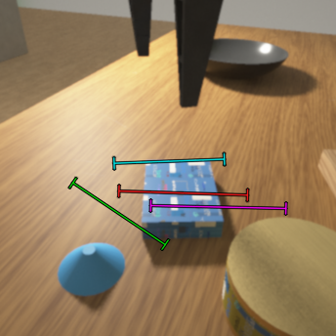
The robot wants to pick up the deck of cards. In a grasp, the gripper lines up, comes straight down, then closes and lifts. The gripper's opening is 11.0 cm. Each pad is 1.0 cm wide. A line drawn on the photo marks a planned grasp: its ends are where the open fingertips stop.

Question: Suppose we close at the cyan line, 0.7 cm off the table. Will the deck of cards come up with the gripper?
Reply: No.
